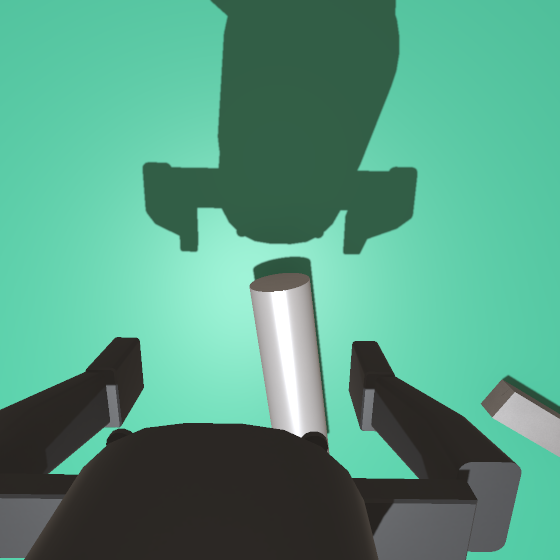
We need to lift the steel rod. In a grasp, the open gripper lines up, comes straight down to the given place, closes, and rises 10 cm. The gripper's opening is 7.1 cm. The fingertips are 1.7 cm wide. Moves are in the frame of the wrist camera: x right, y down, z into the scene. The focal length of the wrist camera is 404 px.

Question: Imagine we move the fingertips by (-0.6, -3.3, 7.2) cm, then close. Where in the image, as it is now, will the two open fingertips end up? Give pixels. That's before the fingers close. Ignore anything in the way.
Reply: (177, 270) and (314, 273)

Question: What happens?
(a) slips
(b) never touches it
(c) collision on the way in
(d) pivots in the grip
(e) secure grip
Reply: a

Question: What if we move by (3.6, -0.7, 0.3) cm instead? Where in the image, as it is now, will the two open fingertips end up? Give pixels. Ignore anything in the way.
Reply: (247, 340) and (450, 343)

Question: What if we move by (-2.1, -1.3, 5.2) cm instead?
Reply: (136, 312) and (286, 315)

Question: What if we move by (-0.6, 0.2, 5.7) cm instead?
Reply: (171, 342) and (317, 344)

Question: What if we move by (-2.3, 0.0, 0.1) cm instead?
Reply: (77, 363) and (283, 366)
